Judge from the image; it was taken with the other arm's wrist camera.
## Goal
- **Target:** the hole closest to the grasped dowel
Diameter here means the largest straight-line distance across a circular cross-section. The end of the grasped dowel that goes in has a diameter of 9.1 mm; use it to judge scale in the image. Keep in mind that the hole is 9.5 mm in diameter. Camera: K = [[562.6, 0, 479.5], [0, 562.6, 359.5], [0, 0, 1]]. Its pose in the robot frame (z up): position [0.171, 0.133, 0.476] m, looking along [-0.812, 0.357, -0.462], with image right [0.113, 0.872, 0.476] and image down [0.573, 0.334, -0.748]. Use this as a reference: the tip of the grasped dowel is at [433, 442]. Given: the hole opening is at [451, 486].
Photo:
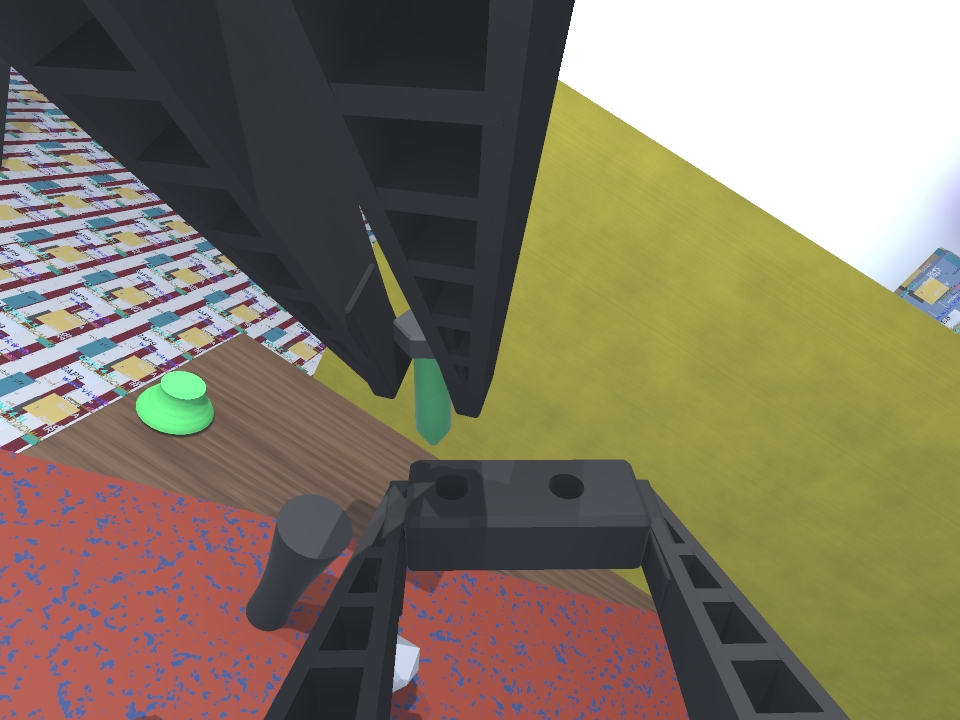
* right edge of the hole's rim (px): [470, 486]
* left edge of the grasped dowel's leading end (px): [428, 442]
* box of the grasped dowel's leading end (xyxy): [428, 438, 438, 445]
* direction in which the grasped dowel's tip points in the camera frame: [-0.04, 0.84, 0.55]
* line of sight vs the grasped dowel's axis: 48°
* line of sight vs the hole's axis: 46°
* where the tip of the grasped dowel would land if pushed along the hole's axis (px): [434, 471]
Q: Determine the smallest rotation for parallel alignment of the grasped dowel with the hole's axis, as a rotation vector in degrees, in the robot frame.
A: [1, -2, -1]
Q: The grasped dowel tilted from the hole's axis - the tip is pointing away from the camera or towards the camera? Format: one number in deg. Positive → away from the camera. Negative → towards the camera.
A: 2
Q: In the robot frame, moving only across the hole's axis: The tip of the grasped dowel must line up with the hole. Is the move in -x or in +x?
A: +x
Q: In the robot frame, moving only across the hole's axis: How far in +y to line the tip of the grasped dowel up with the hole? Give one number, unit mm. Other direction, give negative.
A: 3.7
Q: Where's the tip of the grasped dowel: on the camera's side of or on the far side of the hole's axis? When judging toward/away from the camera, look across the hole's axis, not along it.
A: far side
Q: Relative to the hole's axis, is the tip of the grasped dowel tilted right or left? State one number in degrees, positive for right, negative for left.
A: -1
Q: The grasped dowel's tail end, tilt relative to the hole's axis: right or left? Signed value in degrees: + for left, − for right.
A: -1
